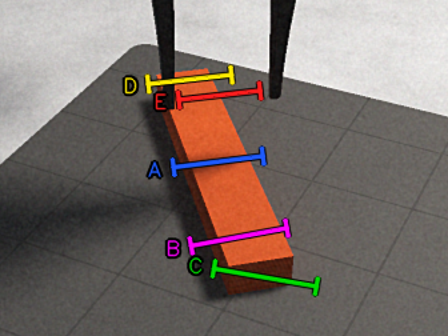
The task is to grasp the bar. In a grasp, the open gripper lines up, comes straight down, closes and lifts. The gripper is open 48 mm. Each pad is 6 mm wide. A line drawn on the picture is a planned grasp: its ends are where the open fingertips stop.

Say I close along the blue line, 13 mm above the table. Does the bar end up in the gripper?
Yes.
